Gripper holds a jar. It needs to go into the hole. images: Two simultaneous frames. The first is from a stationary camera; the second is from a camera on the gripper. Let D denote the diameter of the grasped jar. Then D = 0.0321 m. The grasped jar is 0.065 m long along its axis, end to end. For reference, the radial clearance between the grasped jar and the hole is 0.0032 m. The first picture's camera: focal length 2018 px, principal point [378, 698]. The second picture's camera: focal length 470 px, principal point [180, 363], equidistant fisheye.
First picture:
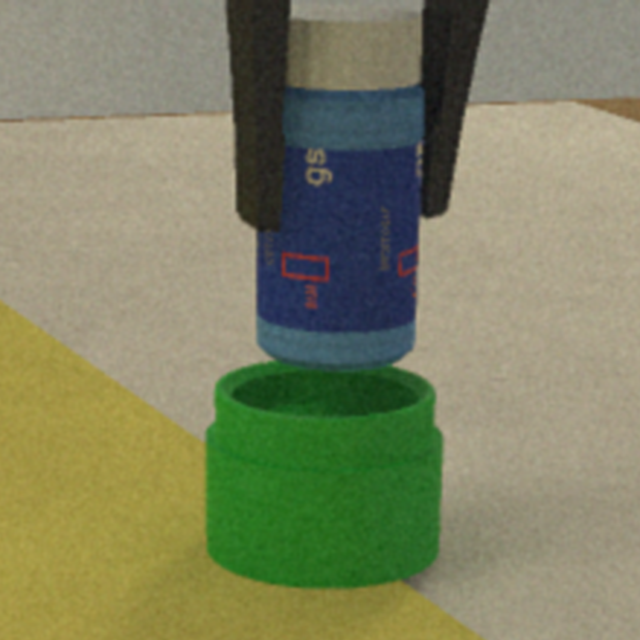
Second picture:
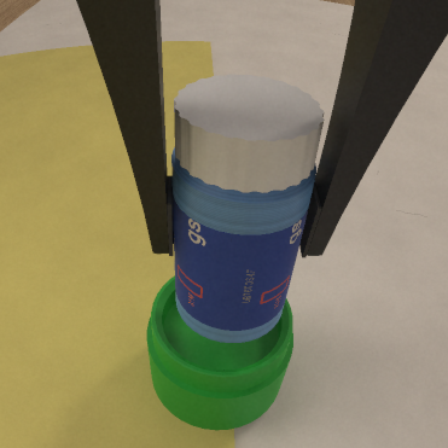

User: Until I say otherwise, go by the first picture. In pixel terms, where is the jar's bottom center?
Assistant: [335, 352]
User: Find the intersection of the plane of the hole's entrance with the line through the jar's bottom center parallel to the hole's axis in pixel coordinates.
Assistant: [334, 387]
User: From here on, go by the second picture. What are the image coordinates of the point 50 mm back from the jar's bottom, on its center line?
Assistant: [244, 163]
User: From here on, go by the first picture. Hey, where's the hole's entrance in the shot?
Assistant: [325, 386]
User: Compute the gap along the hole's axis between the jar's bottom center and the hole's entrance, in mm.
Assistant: 7 mm
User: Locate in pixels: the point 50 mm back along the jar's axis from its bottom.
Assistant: [340, 96]
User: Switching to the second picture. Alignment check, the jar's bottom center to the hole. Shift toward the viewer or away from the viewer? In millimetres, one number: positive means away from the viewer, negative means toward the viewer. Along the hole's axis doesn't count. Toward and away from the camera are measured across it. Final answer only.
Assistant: 1
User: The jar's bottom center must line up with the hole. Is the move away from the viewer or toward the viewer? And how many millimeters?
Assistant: away, 1 mm
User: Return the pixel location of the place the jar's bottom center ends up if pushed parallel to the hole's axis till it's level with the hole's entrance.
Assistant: [227, 317]
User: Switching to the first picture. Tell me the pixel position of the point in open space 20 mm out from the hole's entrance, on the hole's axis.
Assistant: [327, 289]
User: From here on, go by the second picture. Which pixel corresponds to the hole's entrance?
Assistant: [222, 313]
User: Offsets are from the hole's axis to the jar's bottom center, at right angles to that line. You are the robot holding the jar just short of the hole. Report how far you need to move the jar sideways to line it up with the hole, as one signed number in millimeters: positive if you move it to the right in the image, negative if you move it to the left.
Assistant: -2 mm
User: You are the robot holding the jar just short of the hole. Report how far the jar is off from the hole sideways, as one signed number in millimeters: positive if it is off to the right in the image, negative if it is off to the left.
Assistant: +2 mm
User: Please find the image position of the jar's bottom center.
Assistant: [229, 302]
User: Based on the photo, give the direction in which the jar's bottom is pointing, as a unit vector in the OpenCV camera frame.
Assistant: [0.01, 0.52, 0.85]
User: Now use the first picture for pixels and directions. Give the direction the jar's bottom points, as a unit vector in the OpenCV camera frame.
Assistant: [-0.03, 0.91, 0.42]
